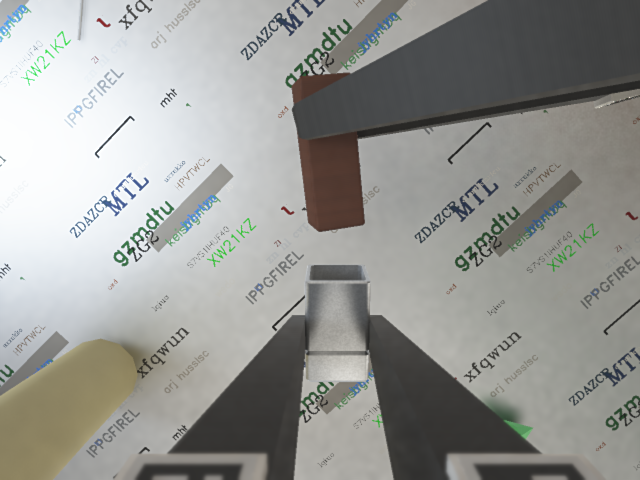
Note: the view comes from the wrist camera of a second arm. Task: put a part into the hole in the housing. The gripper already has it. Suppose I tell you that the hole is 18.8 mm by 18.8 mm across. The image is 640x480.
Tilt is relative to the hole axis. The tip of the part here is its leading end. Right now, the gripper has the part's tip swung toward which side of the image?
Right
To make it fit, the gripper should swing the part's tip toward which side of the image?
Left
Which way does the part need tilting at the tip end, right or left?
Left
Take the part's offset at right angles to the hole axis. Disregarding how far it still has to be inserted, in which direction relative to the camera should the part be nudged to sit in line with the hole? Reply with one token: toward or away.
toward
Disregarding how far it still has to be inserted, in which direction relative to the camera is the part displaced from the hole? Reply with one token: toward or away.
away
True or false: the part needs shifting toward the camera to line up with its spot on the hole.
True
